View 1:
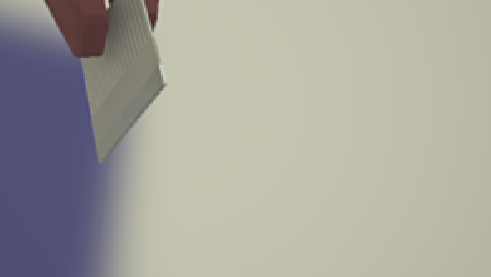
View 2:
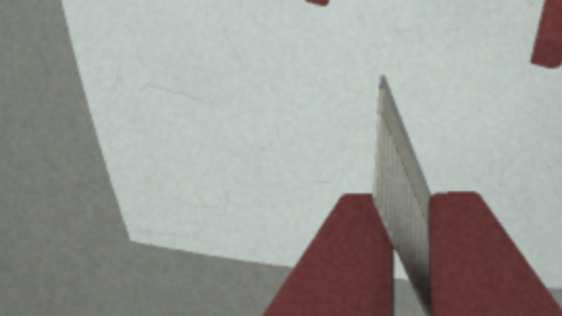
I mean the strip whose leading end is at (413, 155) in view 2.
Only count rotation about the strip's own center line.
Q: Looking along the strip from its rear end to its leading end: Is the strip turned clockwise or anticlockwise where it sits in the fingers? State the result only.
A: anticlockwise

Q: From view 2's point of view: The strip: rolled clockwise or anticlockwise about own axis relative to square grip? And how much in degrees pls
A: anticlockwise, 17.8 degrees

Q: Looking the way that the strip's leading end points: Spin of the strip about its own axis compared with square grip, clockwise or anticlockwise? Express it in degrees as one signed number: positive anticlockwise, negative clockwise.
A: 17.8
